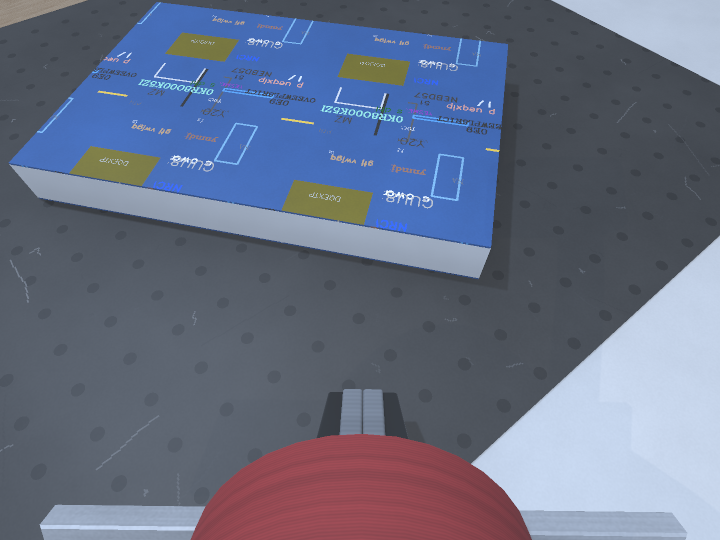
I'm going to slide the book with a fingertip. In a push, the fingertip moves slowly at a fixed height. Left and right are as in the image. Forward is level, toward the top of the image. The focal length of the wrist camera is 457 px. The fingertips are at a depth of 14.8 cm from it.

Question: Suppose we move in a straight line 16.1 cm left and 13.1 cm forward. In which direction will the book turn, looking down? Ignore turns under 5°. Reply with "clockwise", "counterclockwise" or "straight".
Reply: clockwise

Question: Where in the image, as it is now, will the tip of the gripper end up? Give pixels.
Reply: (28, 137)

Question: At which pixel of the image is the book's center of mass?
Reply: (289, 116)

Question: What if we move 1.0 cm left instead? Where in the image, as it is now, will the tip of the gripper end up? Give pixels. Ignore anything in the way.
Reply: (332, 410)

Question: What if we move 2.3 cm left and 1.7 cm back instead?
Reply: (287, 467)

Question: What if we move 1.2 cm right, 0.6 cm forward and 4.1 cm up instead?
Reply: (411, 337)

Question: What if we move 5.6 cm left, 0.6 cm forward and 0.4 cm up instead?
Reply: (191, 387)
